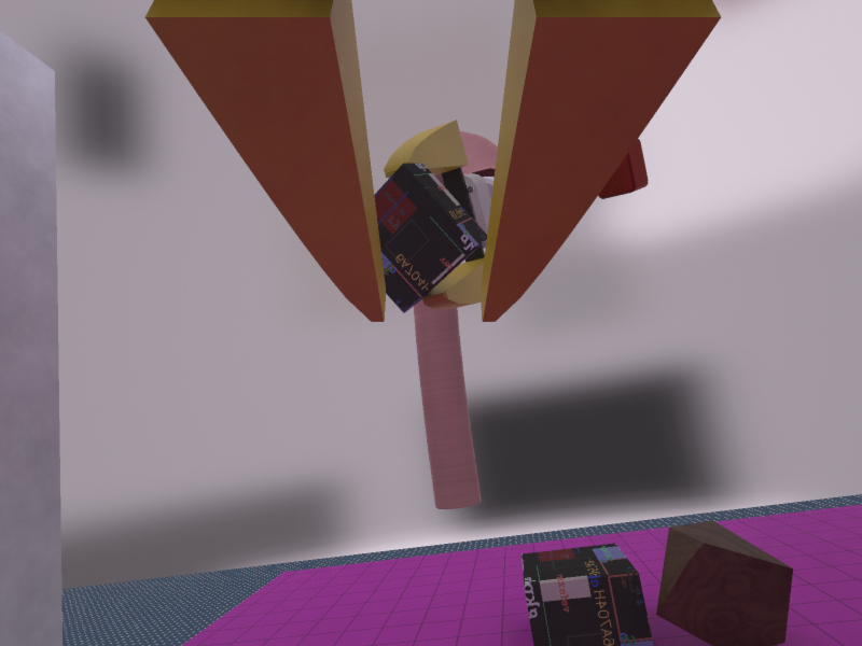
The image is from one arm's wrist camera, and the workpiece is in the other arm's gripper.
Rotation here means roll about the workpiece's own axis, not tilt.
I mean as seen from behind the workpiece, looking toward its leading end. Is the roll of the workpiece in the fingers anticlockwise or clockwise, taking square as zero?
clockwise

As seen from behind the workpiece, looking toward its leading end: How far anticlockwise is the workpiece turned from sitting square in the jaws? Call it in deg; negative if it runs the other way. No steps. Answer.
-27

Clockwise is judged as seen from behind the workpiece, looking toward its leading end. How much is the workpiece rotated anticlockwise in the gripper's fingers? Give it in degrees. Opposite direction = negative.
-27
